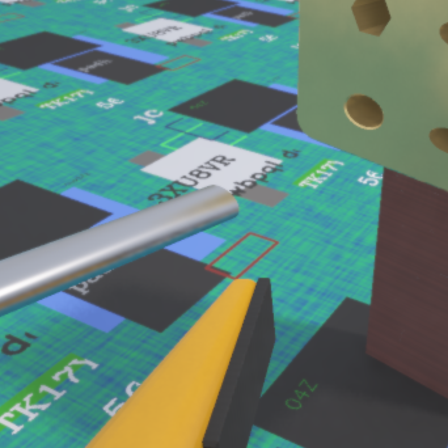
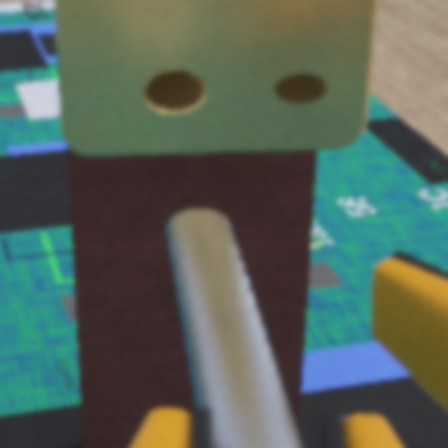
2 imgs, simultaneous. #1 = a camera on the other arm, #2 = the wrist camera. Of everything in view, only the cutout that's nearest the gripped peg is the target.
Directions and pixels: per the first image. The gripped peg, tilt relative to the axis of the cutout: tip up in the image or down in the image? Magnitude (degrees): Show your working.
Tip at (222, 201)
30 mm back along its center line: (78, 257)
If it were straight, that would be at (80, 271)
The difference has a component of 13.0 px up in the image
At about 6.47 px/mm, that's 13.0 / 6.47 = 2.0 mm
Its back end leans asin(2.0 / 30) = 4° that way, so its tip points down in the image
=> Down, 4°
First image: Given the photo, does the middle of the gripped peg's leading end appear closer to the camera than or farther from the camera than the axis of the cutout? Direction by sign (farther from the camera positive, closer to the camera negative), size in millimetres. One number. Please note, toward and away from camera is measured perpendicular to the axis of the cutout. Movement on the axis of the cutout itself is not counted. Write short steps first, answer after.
The first image: tip at (222, 201), cutout at (363, 111)
The second image: tip at (198, 228), cutout at (174, 92)
Let g be the gap along the axis, d the offset away from the first image's camera, and s the offset downward in the first image
s ≈ 4.4 mm
In the first image it looks 31.2 mm out along the axis: 0.64 g + 0.76 d - 0.02 s = 31.2
In the second image it looks -0.9 mm across the axis (right is positive): -0.91 d + 0.42 s = -0.9
Solving: g = 45.3 mm, d = 3.0 mm
=> 3.0
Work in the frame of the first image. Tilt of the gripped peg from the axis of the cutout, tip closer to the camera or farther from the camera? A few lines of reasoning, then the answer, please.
If it were straight, the gripped peg would be seen about 54° from end-on
It's seen about 51° from end-on
Its back end leans 54 - 51 = 3° closer to the camera, so its tip points farther from the camera
=> Farther
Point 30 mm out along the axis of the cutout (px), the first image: (275, 151)
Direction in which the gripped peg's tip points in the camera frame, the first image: [0.57, -0.29, 0.77]
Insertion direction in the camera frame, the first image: [0.58, -0.36, 0.73]
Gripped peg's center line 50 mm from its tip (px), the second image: (241, 400)
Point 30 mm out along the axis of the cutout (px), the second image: (188, 155)
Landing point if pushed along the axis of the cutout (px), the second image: (175, 119)
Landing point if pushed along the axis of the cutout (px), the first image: (362, 132)
